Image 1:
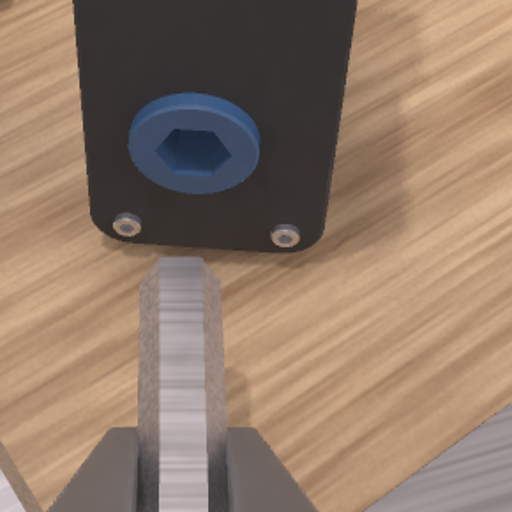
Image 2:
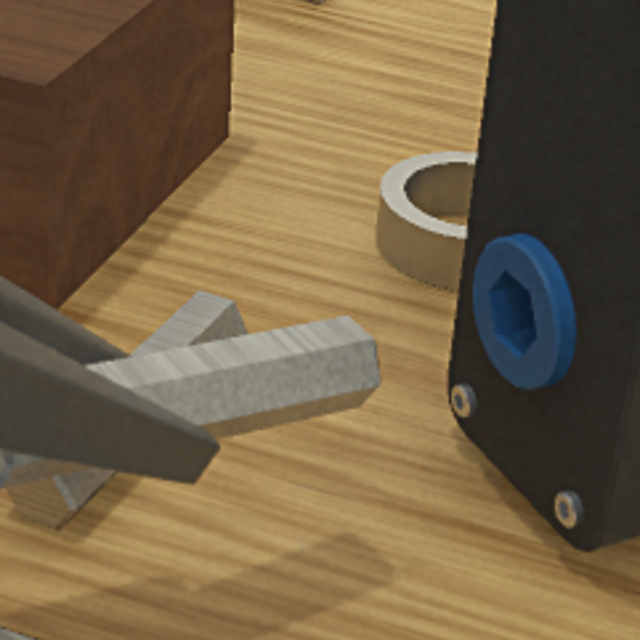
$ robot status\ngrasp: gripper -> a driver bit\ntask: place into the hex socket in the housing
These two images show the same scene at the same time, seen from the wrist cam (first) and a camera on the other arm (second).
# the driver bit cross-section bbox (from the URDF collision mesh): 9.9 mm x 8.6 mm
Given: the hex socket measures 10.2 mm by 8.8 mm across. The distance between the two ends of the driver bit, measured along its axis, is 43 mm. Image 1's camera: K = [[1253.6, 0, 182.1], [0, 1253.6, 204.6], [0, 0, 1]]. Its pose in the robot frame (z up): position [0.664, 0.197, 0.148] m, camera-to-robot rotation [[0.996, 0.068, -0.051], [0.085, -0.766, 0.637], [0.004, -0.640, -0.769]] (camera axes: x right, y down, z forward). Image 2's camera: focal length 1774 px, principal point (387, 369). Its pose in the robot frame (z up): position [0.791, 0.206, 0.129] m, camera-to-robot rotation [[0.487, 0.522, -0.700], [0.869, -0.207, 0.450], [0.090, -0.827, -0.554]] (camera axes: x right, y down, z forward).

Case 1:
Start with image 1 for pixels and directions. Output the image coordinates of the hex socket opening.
(193, 153)
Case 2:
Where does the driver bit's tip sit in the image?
(180, 277)
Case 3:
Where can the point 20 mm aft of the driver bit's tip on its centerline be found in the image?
(182, 411)
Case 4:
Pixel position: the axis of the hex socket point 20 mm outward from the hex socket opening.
(180, 275)
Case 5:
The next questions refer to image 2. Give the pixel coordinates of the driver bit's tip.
(358, 360)
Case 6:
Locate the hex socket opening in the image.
(512, 314)
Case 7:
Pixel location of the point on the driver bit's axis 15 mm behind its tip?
(238, 385)
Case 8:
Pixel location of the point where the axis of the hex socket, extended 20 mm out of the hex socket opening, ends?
(354, 351)
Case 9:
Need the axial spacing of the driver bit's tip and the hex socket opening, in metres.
0.019
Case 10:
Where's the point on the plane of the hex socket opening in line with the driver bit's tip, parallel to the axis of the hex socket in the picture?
(510, 325)
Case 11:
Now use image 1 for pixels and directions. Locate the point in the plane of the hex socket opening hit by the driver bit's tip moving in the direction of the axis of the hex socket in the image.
(192, 160)
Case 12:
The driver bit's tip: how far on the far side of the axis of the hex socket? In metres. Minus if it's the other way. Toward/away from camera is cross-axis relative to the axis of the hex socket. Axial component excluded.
0.001
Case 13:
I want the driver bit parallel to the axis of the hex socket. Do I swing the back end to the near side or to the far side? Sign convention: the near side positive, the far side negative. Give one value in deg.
-6
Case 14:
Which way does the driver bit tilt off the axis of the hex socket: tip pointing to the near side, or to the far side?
Far side
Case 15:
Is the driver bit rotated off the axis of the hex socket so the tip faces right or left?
Left
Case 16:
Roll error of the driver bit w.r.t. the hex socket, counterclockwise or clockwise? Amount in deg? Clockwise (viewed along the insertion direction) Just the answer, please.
0°
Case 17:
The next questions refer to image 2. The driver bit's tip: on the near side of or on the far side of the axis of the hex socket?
Far side
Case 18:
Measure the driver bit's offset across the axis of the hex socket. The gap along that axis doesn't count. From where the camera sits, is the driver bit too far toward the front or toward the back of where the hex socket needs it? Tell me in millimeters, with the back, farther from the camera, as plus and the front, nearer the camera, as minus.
+1 mm
